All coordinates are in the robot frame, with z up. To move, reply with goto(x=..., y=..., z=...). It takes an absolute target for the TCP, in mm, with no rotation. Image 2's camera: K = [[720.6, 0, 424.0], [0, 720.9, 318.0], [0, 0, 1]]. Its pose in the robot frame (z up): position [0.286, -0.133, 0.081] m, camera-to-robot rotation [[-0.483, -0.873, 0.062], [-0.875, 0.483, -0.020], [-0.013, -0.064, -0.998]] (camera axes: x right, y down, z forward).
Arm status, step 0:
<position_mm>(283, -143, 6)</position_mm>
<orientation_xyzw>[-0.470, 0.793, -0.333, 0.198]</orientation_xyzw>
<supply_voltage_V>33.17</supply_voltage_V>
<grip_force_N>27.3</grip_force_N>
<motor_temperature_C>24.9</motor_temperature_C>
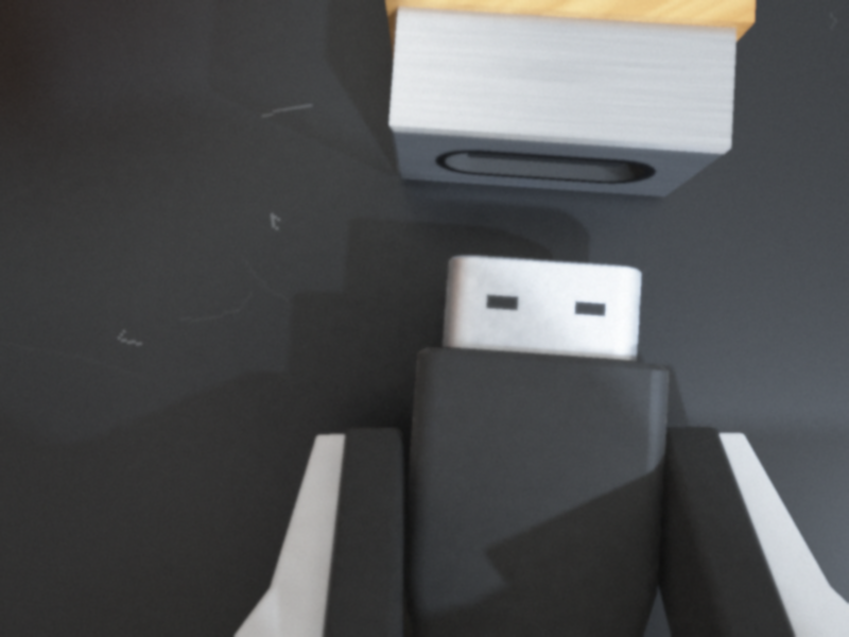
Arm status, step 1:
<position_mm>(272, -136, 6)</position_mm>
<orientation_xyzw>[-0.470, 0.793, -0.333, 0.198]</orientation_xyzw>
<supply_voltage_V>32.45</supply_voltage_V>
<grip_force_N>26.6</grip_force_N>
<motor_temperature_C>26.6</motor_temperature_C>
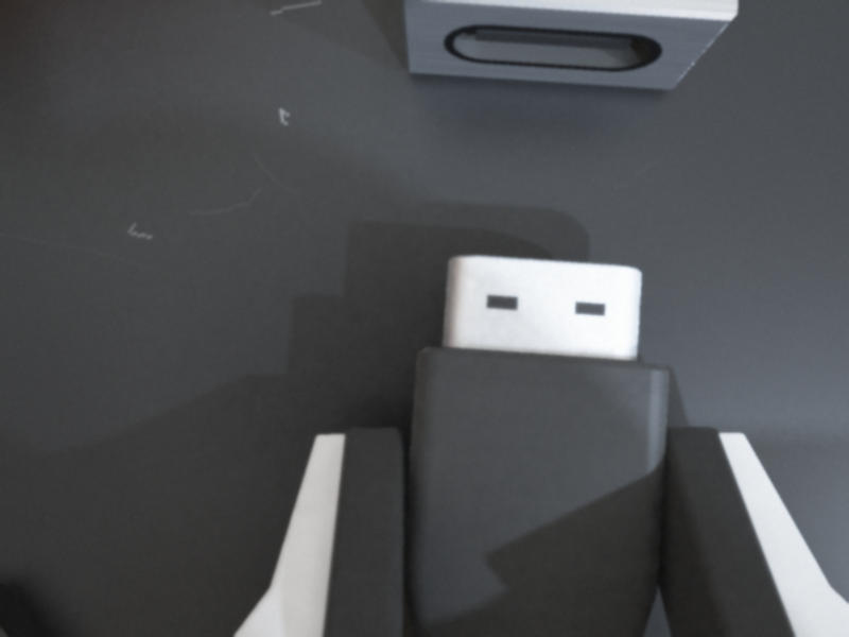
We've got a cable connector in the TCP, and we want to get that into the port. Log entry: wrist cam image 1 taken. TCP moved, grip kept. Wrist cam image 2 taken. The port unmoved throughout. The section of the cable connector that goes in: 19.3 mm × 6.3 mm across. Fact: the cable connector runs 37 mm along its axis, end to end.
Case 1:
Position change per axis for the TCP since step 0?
(-11, 7, 0)

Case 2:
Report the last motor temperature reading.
26.6 C
